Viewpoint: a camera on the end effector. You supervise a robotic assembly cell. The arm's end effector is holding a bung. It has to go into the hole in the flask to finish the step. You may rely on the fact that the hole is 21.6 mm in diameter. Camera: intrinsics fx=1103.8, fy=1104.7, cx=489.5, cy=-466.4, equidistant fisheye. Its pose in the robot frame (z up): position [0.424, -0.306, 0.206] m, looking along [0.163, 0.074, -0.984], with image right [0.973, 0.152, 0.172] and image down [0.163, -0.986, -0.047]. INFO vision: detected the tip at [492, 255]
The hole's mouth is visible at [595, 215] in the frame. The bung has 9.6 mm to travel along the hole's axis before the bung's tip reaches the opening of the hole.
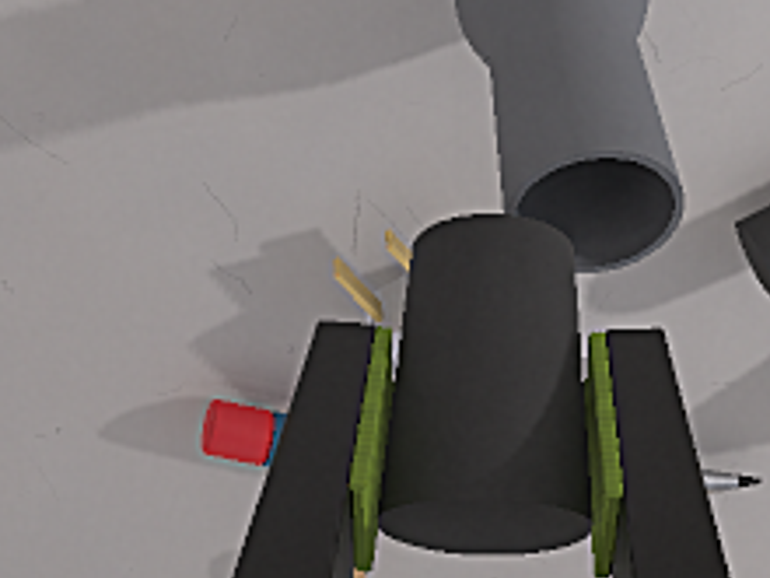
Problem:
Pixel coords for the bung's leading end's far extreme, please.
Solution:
[502, 292]
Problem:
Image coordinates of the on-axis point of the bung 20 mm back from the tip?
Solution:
[488, 393]
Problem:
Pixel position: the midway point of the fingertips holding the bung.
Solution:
[489, 374]
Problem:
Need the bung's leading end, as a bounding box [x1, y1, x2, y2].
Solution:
[411, 213, 574, 292]
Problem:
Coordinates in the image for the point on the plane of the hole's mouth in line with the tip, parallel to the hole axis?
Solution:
[488, 205]
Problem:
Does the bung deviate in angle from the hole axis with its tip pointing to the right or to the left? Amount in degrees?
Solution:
6 degrees right
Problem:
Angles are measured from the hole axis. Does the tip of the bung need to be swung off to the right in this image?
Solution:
No.
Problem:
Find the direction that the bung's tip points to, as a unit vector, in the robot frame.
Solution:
[0.12, 0.43, -0.90]
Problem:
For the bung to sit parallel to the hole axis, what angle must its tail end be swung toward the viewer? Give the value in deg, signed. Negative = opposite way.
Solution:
12
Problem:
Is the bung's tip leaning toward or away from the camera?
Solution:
It's leaning toward the camera.
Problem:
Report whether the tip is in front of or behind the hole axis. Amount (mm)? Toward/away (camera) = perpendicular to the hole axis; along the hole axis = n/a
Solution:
4.7 mm in front
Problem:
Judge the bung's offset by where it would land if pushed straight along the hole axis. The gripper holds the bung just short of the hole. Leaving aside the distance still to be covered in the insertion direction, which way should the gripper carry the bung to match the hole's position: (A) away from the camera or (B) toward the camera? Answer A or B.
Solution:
A
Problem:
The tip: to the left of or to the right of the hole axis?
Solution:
Left
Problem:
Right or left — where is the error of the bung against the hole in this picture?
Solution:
Left
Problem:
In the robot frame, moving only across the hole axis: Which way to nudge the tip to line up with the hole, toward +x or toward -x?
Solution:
+x
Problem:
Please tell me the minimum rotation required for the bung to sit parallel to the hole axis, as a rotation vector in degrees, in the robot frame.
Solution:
[-13, 2, -1]
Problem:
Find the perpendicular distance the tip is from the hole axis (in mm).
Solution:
14.5
